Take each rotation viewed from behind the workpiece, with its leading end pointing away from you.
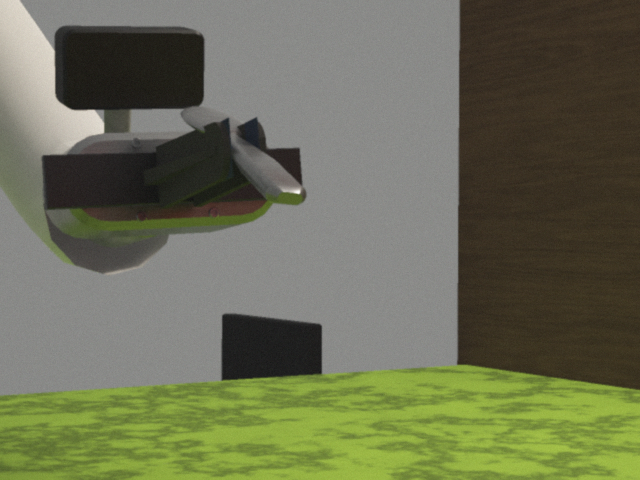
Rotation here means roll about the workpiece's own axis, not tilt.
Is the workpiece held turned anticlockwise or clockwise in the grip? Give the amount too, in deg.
Anticlockwise, 8°
